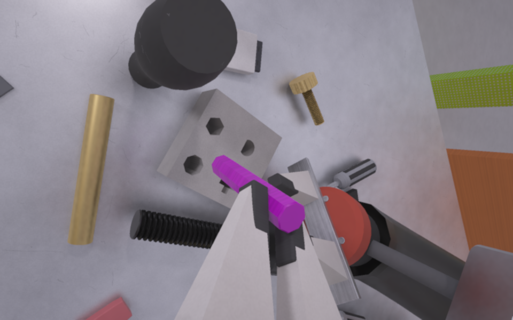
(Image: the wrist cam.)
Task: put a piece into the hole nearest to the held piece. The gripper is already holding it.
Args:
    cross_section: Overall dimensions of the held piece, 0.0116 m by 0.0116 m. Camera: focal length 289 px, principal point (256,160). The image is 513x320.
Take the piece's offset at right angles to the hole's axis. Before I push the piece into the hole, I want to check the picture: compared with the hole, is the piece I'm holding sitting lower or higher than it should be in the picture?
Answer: higher
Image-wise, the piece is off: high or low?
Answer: High
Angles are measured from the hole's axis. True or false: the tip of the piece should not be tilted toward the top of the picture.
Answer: True
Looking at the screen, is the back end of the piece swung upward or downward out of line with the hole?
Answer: downward
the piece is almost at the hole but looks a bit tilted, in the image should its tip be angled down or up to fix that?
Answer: its tip should be angled down.
